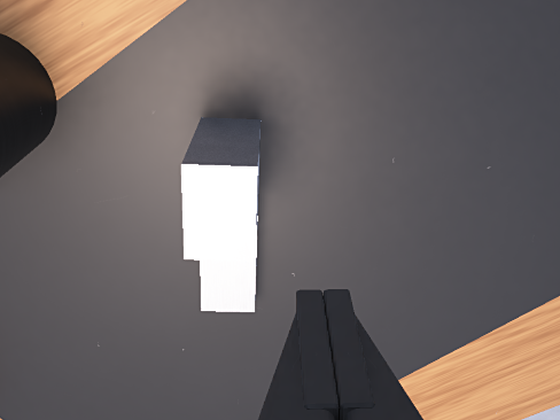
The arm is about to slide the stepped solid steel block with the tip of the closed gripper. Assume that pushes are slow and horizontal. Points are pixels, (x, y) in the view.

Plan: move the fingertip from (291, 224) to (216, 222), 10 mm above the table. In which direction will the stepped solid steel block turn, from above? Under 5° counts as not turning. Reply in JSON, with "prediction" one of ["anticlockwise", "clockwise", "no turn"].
{"prediction": "clockwise"}
